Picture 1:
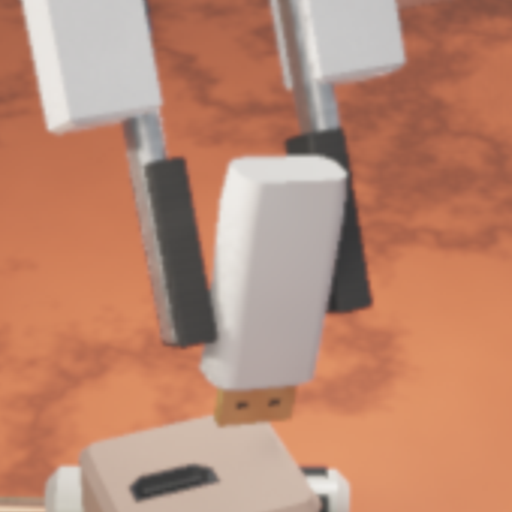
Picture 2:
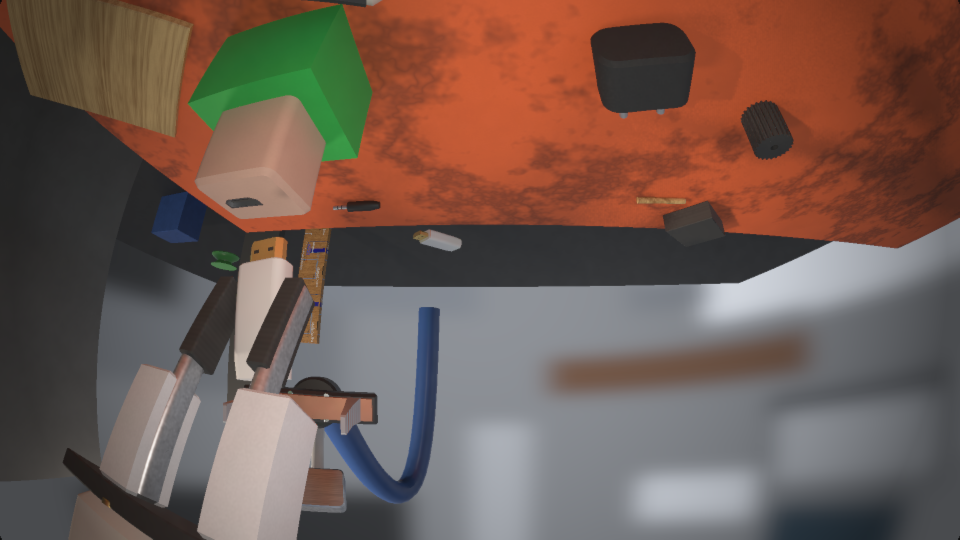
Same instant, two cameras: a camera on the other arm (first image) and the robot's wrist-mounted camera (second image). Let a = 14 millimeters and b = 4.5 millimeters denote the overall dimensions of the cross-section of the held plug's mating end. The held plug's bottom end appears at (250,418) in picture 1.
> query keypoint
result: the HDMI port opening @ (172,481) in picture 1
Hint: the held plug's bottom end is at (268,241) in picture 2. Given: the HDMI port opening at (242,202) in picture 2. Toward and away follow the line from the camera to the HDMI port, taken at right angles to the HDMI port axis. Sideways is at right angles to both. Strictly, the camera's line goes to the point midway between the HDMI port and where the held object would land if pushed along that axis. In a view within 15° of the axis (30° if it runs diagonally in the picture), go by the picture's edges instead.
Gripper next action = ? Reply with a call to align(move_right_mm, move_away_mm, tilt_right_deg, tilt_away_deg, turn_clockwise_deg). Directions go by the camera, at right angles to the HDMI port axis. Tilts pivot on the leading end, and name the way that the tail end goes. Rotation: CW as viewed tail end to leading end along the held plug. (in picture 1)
align(-14.0, -0.6, -7, -7, 0)
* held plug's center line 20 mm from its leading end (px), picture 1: (265,317)
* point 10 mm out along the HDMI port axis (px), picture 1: (171,438)
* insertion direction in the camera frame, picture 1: [0.01, 0.79, 0.62]
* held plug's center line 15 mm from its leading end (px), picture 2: (264,282)
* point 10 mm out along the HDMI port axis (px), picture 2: (235,228)
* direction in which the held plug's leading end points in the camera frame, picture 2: [-0.15, -0.93, 0.34]
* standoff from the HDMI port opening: 1.4 cm
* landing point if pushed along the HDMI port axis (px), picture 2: (275,205)
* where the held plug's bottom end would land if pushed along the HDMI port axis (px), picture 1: (249,479)
